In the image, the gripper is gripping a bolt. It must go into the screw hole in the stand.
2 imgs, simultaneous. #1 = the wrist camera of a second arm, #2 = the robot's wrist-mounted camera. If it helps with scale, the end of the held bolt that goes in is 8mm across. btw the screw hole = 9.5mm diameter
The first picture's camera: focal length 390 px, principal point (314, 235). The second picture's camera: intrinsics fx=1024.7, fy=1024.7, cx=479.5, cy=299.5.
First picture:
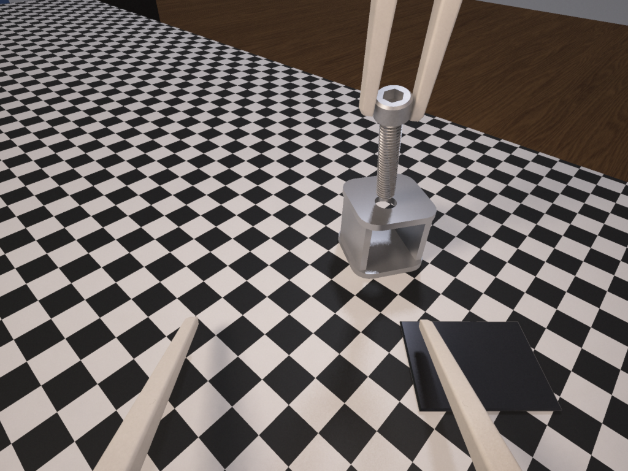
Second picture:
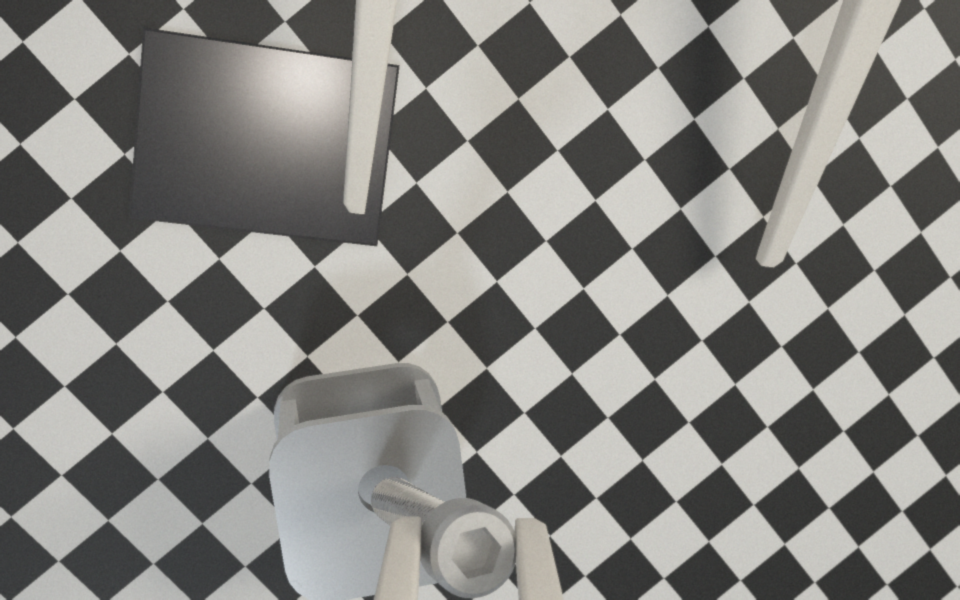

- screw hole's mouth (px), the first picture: (385, 202)
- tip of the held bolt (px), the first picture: (385, 192)
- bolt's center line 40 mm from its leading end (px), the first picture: (391, 115)
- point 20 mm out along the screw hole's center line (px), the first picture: (393, 160)
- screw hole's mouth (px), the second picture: (384, 489)
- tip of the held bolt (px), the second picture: (391, 498)
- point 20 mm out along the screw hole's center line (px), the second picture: (393, 537)
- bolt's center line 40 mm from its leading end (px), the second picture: (459, 541)
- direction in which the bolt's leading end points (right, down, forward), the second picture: [-0.32, 0.03, 0.95]
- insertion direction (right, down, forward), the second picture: [-0.16, -0.21, 0.96]
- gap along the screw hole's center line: 5.1 mm
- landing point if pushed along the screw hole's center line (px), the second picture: (389, 487)
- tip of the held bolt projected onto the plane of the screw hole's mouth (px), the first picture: (383, 202)
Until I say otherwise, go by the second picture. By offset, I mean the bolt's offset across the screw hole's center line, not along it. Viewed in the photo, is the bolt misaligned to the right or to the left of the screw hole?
Right
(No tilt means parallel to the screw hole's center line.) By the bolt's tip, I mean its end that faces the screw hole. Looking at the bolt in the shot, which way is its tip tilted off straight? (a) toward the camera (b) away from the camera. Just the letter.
b
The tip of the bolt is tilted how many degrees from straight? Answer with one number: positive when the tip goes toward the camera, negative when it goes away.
-12°
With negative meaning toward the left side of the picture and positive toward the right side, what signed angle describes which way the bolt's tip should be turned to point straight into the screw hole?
+12°
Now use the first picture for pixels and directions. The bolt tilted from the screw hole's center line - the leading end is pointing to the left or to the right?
right
